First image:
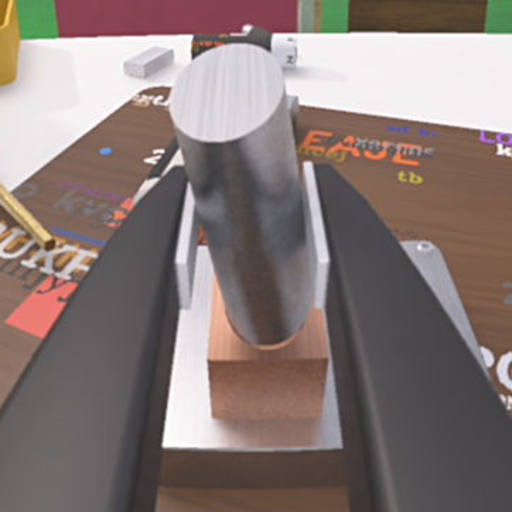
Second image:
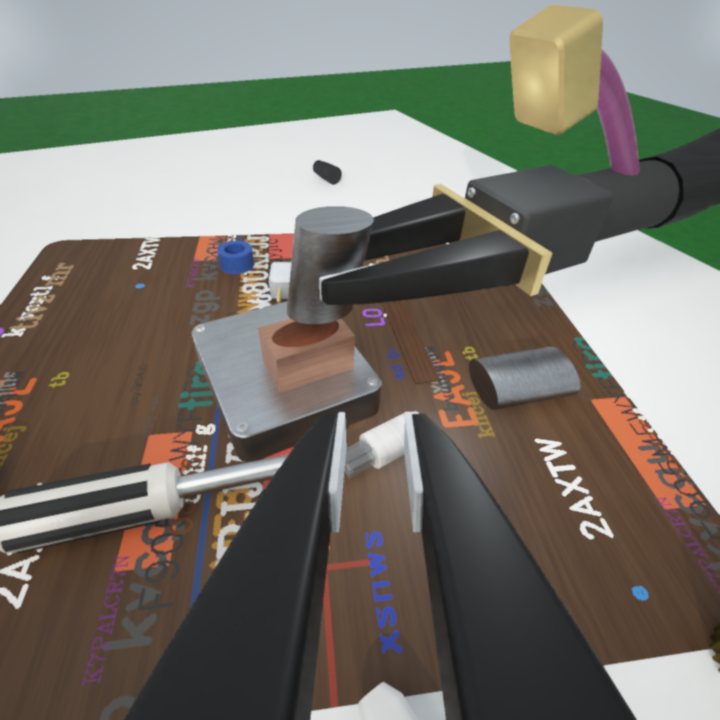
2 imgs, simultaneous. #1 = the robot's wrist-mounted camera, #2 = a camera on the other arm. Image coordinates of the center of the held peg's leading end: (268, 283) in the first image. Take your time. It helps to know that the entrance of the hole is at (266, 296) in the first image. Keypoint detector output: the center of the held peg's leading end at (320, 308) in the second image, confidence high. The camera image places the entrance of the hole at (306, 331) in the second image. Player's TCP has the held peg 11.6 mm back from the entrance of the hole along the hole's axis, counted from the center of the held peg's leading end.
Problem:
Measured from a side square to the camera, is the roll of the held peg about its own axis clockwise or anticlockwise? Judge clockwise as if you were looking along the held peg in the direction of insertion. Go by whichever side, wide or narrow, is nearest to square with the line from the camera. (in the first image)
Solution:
clockwise
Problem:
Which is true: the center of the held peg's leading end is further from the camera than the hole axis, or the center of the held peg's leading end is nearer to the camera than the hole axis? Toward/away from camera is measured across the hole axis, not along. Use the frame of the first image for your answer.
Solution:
nearer
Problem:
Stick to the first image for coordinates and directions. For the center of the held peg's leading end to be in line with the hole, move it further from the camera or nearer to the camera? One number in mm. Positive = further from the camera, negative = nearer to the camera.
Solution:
8.4
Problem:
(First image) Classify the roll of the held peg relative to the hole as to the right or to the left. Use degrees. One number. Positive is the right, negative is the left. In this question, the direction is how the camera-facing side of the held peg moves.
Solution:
0
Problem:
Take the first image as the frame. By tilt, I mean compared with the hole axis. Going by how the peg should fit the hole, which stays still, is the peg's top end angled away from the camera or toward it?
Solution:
The top end is angled 6 degrees toward the camera.
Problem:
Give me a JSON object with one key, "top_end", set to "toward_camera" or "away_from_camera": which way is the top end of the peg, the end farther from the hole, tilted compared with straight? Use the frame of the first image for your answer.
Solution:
{"top_end": "toward_camera"}
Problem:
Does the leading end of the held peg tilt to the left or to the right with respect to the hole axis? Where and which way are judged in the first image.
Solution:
right
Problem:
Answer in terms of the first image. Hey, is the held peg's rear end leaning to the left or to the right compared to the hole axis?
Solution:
left
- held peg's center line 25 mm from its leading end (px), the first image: (250, 198)
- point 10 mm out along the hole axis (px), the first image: (266, 265)
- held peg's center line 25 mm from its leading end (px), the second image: (327, 268)
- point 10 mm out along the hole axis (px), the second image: (305, 315)
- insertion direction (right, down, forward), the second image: [-0.03, 0.74, 0.67]
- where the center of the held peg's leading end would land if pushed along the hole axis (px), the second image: (321, 327)
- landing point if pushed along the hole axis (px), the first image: (267, 319)
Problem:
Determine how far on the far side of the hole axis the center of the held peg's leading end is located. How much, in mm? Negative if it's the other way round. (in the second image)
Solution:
3.2
